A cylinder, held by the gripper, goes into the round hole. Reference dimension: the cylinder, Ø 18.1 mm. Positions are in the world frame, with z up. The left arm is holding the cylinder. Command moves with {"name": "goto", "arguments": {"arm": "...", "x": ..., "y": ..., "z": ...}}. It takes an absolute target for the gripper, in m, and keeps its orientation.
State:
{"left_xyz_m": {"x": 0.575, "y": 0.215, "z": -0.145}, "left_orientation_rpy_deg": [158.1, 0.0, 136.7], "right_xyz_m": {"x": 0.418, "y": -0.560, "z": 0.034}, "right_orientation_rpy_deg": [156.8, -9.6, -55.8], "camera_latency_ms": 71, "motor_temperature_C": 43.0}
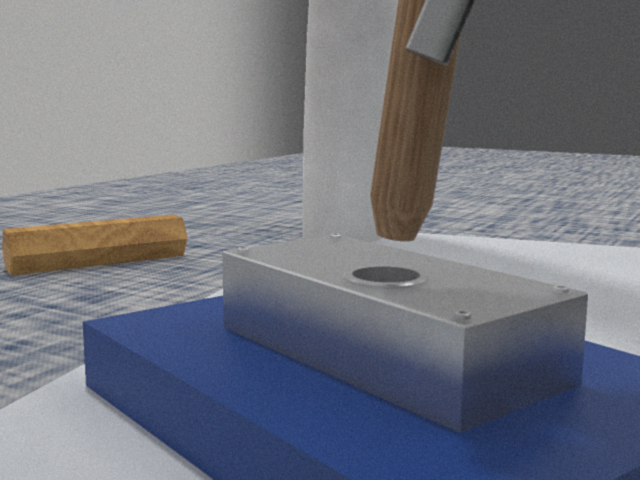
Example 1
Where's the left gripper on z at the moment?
-0.145

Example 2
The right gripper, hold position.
{"name": "goto", "arguments": {"arm": "right", "x": 0.418, "y": -0.560, "z": 0.034}}
